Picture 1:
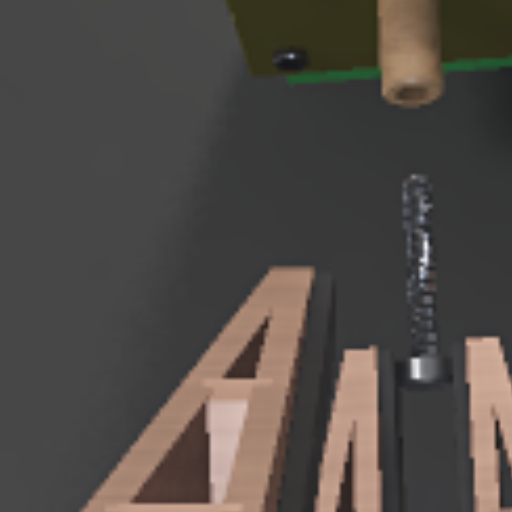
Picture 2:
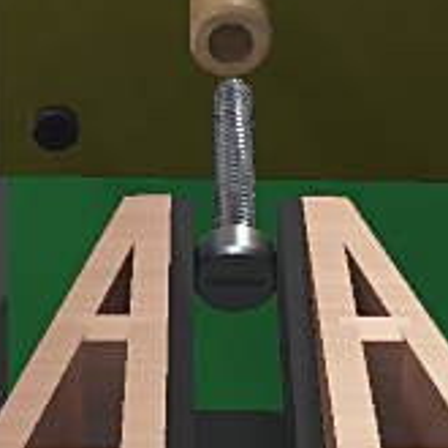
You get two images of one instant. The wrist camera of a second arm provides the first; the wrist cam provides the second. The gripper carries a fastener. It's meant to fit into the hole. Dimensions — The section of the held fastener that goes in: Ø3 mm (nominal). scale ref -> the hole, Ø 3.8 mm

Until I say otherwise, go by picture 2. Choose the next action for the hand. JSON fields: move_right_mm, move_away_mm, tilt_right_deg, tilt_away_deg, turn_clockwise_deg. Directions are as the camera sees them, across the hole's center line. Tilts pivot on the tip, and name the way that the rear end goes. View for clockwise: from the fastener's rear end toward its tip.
{"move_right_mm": -0.1, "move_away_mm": 1.1, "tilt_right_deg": 1, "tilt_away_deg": -7, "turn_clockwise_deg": 0}
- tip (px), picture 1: (416, 180)
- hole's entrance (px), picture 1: (412, 94)
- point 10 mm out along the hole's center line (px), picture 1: (416, 179)
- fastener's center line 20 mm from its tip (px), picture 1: (426, 372)
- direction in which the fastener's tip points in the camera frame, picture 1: [-0.08, -0.91, 0.41]
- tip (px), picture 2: (233, 94)
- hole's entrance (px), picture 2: (230, 43)
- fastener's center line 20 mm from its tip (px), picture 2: (235, 268)
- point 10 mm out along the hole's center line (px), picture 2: (232, 103)
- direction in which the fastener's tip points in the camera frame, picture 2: [-0.04, -0.45, 0.89]
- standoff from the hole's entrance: 10.5 mm
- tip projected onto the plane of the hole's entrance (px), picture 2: (231, 31)
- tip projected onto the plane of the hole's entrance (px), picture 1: (412, 89)

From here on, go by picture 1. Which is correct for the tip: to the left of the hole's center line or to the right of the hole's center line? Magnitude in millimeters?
0.0 mm
